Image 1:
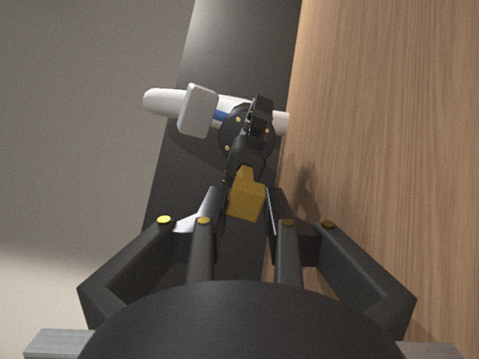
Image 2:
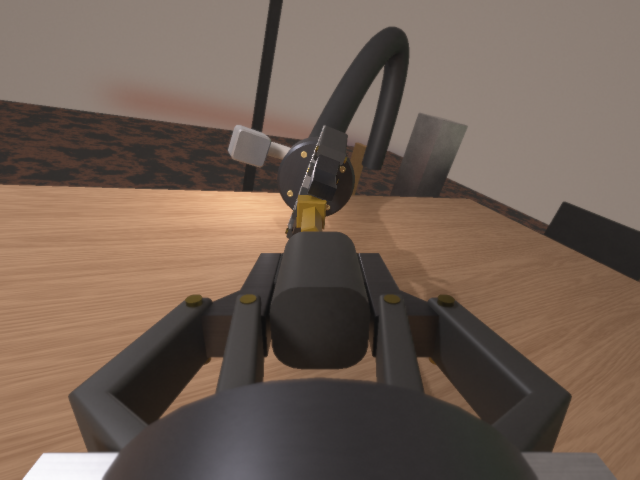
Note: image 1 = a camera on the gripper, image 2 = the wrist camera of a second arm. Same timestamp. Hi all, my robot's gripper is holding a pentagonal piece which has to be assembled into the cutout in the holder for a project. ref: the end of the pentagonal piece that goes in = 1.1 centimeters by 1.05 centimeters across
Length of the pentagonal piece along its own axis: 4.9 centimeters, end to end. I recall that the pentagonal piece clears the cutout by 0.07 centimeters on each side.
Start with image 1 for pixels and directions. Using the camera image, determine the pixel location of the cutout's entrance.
(244, 169)
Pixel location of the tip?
(245, 172)
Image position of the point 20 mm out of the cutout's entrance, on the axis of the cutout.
(244, 179)
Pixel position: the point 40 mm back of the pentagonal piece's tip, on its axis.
(245, 198)
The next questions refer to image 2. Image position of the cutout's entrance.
(324, 261)
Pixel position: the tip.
(310, 236)
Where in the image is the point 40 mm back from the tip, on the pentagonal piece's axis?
(311, 212)
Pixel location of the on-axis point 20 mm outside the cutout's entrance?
(323, 242)
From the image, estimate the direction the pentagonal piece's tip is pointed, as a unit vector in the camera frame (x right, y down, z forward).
[0.02, 0.36, -0.93]
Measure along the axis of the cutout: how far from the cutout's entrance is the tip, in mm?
23.2 mm
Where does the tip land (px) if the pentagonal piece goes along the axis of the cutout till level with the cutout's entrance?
(309, 257)
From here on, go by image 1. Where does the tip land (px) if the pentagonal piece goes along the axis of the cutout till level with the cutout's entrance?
(245, 161)
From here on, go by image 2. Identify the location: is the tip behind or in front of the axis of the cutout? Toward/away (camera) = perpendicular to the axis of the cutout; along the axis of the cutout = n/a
in front
